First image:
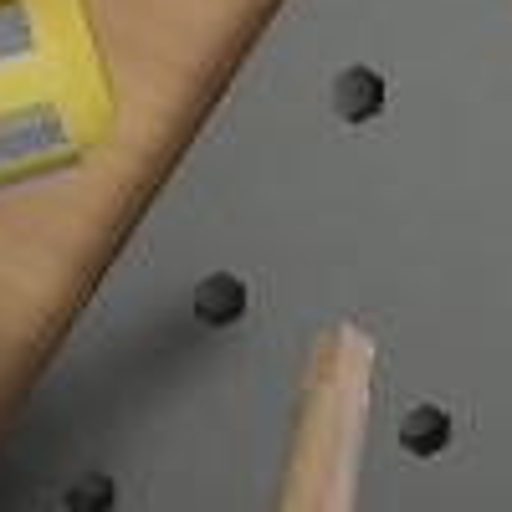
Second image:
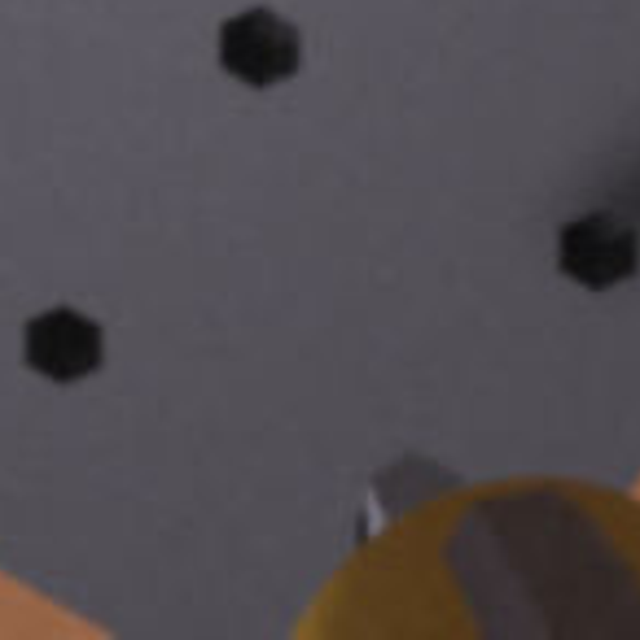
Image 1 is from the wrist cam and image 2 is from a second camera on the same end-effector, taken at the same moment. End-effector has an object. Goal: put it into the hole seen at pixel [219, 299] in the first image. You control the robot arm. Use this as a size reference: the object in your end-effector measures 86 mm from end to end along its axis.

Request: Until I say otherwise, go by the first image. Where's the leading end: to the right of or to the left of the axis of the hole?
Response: Right
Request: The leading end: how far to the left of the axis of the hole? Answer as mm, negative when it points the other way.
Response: -10
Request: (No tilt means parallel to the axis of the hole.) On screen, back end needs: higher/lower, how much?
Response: Higher, 18.6°
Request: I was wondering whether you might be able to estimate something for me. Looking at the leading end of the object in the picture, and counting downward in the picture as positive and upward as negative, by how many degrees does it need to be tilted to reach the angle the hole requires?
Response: +18.6°
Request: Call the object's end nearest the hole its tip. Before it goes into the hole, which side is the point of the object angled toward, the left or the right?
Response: It's angled toward the right.
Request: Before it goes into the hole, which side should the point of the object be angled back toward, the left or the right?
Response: It should be angled back toward the left.
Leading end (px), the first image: (343, 350)
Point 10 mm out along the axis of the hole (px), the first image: (223, 320)
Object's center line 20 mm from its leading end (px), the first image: (316, 489)
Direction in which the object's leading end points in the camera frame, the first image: [0.21, -0.50, 0.84]
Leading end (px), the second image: (412, 502)
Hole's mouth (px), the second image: (598, 250)
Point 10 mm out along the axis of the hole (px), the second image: (594, 323)
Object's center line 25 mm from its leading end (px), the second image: (470, 626)
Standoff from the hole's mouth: 28 mm
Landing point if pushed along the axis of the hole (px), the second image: (452, 268)
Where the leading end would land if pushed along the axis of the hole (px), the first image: (312, 287)
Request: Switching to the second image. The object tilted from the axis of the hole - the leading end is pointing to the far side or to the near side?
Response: Far side
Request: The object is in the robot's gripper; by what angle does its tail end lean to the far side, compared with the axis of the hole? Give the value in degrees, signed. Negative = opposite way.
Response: -20.1
